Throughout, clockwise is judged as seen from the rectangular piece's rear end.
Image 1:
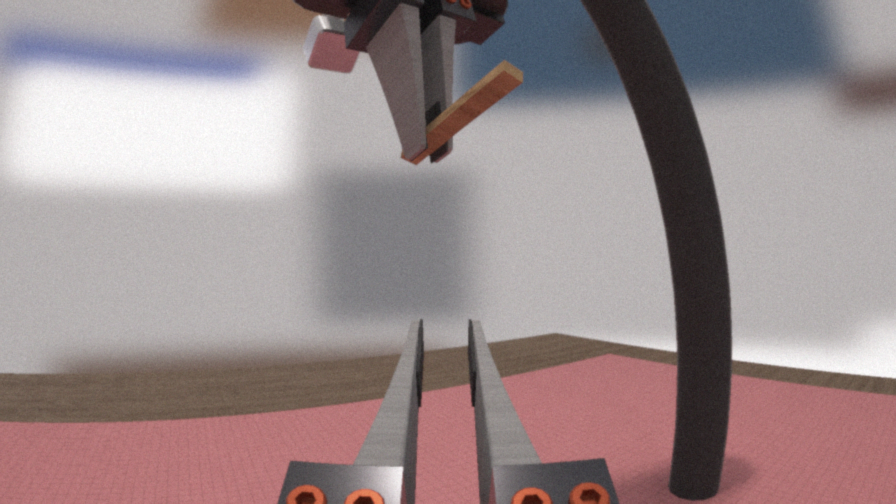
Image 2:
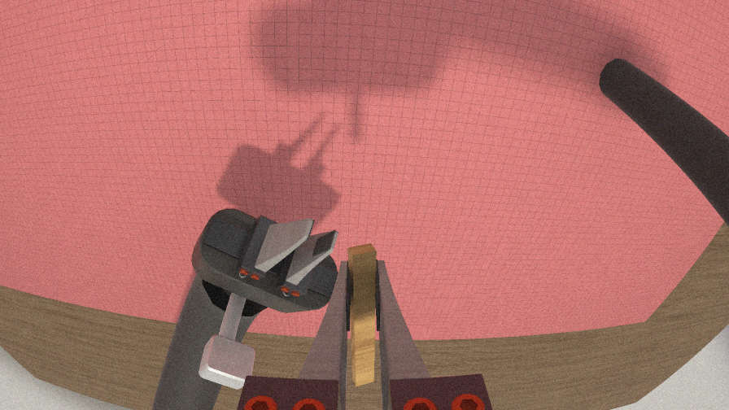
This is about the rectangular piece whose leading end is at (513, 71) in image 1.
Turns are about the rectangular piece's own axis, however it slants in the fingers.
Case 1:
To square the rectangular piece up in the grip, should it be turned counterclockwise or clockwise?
clockwise
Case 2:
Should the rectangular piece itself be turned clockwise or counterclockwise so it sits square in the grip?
clockwise
